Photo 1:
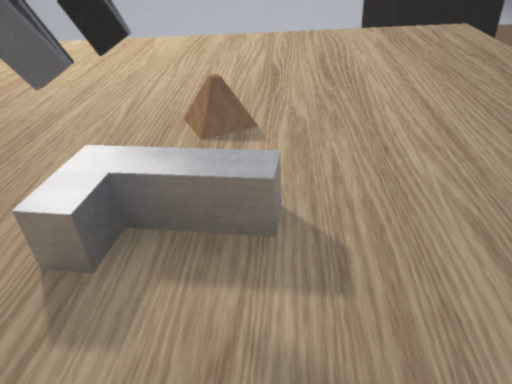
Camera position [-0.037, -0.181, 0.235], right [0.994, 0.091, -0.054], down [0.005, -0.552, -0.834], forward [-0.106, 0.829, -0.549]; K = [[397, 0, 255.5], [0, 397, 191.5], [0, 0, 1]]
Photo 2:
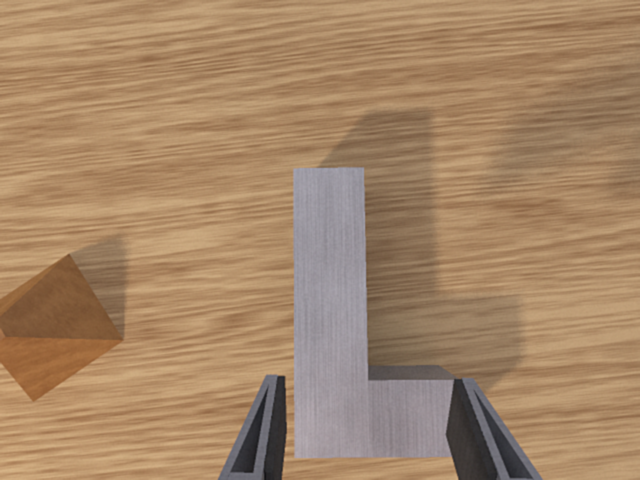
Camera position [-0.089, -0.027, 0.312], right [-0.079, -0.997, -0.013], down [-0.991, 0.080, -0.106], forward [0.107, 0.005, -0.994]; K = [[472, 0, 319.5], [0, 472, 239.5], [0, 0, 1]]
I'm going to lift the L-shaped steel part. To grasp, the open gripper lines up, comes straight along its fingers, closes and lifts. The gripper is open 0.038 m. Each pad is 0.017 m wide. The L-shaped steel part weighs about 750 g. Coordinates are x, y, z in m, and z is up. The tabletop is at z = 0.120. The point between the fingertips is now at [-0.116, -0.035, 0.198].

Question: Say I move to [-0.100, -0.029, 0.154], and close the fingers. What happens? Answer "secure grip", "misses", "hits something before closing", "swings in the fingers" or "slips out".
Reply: secure grip

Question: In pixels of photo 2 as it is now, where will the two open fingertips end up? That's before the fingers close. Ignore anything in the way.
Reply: [277, 322] and [392, 324]

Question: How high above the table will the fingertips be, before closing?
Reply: 0.034 m

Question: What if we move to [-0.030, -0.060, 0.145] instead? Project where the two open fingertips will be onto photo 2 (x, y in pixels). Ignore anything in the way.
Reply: [351, 119] and [456, 120]
